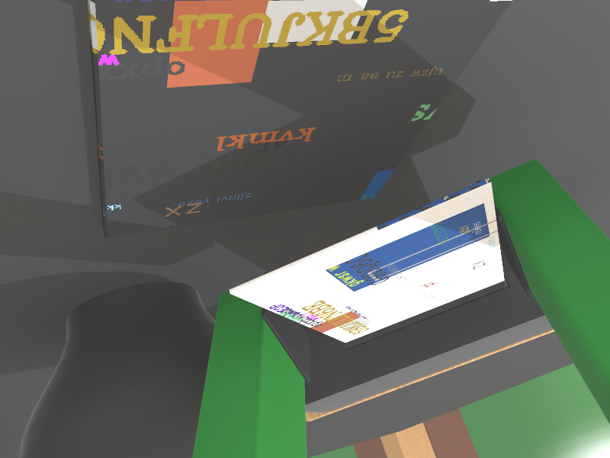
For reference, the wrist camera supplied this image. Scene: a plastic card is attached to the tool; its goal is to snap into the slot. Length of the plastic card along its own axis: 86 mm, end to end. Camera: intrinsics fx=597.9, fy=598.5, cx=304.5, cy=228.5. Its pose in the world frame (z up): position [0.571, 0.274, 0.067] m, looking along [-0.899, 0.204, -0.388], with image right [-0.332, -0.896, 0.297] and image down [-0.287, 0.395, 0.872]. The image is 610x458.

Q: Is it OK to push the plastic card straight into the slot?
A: Yes. It's lined up and straight, so guide it straight in.
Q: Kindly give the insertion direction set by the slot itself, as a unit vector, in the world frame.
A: [-1.00, 0.00, 0.00]
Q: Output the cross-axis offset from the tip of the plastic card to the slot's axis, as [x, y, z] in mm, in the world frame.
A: [0.0, 0.6, 0.0]
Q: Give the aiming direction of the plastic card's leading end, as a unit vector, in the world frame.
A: [-1.00, 0.00, 0.00]
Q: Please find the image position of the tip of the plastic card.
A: [422, 311]
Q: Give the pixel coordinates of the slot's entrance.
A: [422, 313]
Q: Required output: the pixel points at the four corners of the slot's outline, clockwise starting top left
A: [341, 340], [503, 276], [507, 285], [344, 349]
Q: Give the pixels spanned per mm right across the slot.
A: 3.1
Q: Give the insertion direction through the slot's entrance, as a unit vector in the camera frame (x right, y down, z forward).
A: [0.33, 0.29, 0.90]
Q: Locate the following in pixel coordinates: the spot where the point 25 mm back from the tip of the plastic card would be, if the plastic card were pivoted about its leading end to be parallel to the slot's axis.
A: [408, 296]
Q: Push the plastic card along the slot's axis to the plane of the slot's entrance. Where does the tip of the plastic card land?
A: [424, 313]
